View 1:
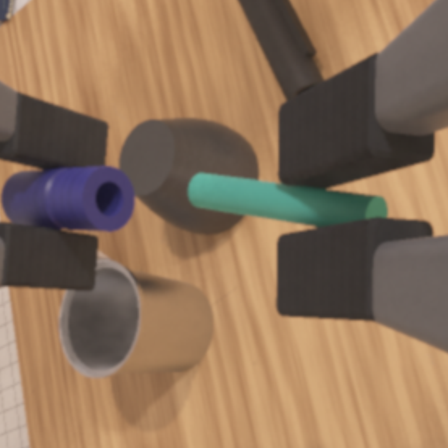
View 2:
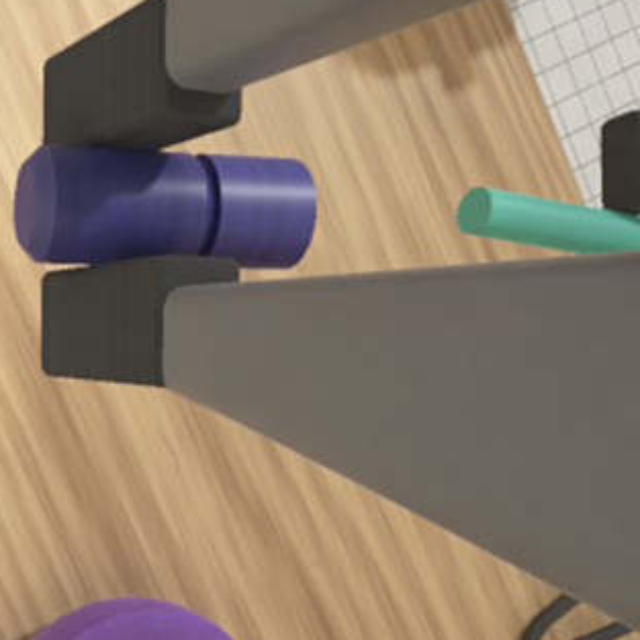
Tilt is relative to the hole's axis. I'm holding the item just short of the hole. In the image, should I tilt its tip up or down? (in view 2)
Down

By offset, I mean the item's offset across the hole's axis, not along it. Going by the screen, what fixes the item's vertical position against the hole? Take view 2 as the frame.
Bring it lower
